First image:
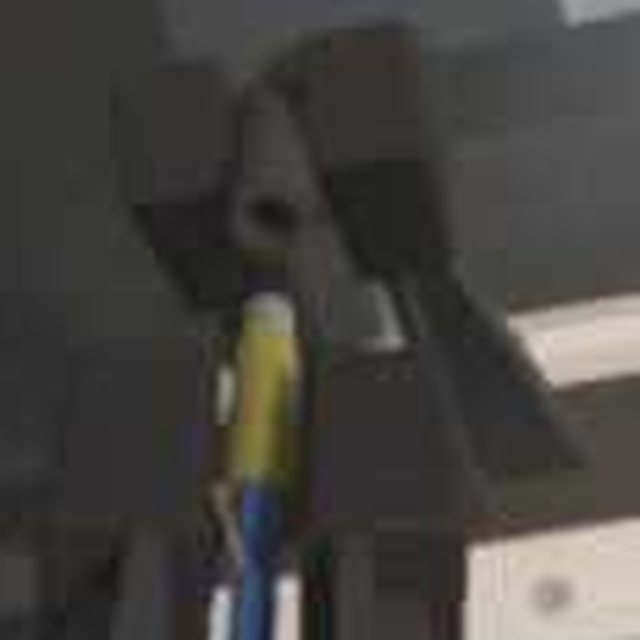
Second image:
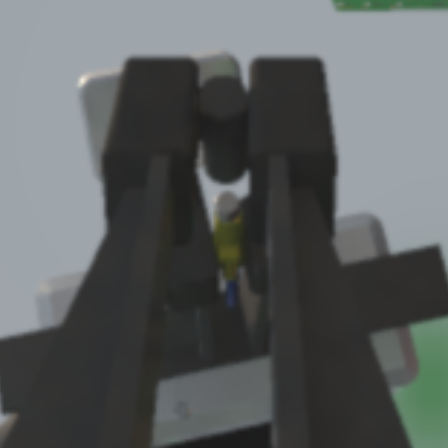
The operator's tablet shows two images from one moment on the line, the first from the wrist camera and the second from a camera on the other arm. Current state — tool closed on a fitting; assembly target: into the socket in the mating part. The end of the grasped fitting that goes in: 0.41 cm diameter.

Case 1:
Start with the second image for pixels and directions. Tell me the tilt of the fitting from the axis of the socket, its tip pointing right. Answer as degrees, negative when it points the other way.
0

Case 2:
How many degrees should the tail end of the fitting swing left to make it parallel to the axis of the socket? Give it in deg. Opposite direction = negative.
0

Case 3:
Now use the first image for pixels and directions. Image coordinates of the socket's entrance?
(270, 220)

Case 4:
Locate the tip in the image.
(267, 315)

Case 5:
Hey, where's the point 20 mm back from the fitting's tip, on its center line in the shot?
(261, 449)

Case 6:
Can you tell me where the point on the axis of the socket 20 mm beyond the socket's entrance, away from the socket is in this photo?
(265, 334)

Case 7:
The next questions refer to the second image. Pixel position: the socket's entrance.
(226, 163)

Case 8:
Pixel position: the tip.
(227, 201)

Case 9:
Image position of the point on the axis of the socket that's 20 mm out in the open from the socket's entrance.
(228, 208)

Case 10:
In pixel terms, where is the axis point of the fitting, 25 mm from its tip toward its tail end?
(229, 248)

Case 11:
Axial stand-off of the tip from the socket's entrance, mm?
17.0 mm

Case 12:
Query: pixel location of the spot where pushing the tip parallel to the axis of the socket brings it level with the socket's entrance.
(225, 163)

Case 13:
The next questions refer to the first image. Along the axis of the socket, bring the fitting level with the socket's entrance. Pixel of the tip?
(271, 220)
